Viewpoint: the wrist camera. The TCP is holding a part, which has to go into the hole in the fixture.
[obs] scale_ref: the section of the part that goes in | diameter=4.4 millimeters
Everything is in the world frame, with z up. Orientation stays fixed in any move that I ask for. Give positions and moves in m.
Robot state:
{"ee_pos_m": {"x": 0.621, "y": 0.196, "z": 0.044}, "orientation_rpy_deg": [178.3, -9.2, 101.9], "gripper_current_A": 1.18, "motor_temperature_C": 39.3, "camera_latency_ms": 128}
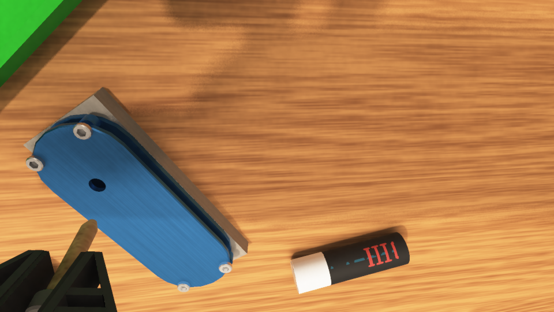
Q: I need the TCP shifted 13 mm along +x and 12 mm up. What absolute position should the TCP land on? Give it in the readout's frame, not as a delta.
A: {"x": 0.634, "y": 0.196, "z": 0.056}

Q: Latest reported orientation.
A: [178.3, -9.2, 101.9]
